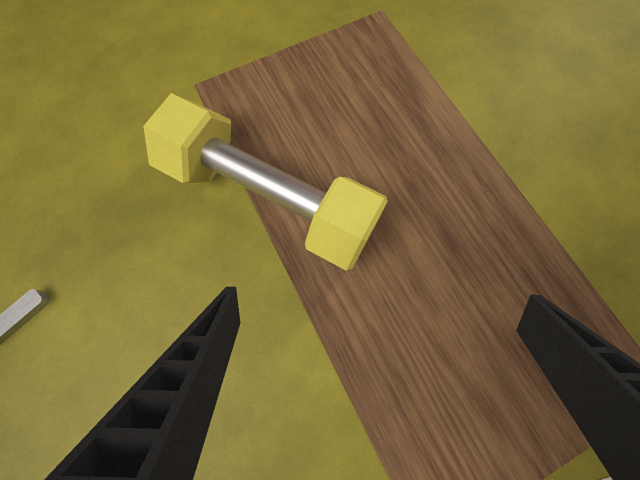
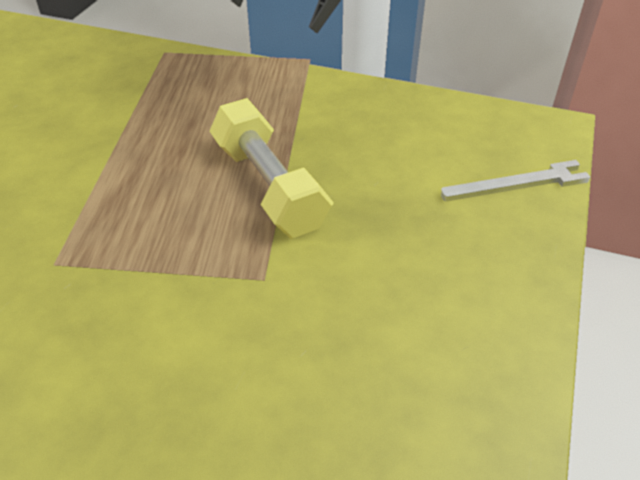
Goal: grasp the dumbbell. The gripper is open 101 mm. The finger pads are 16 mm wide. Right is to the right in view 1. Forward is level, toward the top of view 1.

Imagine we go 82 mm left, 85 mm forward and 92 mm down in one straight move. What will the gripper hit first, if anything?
The dumbbell
